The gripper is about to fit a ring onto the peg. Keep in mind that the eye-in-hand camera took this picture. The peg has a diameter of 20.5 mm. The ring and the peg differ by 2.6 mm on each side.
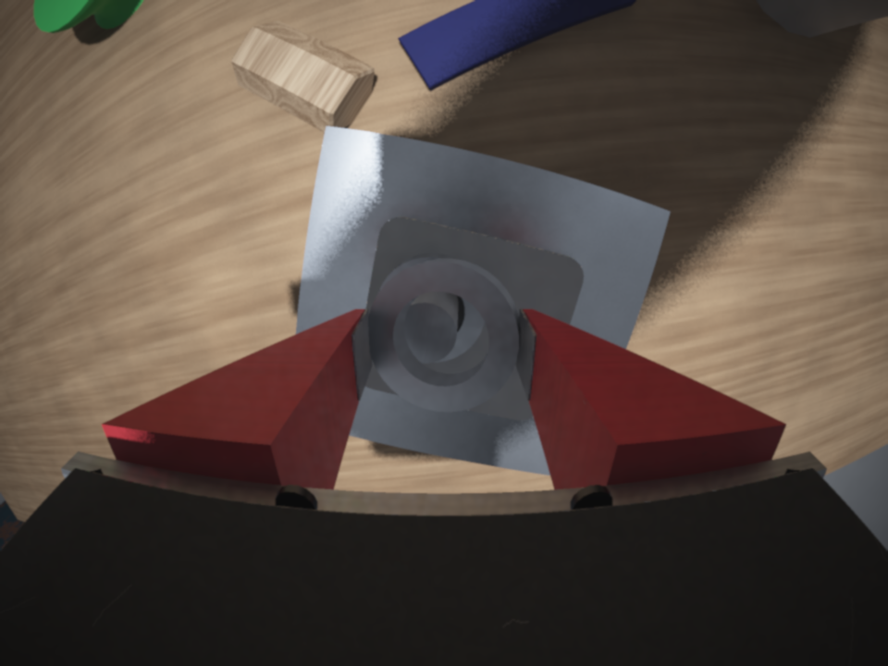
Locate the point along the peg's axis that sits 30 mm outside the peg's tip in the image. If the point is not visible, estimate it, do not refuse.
(413, 374)
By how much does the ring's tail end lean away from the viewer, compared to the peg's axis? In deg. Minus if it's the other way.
-3
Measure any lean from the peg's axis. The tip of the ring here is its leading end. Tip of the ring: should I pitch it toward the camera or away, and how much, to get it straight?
Toward, 3°
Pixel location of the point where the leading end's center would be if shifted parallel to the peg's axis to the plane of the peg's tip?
(449, 317)
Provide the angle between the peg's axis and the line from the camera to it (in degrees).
21 degrees
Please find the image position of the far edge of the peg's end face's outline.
(419, 362)
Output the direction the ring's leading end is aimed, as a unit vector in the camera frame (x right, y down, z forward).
[0.22, -0.25, 0.94]
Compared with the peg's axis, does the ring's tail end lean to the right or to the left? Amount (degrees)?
Left, 10 degrees
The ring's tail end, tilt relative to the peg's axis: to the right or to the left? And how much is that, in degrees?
Left, 10 degrees
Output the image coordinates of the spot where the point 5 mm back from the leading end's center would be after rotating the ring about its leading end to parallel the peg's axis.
(447, 337)
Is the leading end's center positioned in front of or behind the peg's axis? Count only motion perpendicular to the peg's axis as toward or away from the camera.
In front
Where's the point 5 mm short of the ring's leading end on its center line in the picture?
(443, 335)
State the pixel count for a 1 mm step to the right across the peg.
3.2
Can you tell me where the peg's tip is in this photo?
(424, 333)
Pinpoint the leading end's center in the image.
(447, 330)
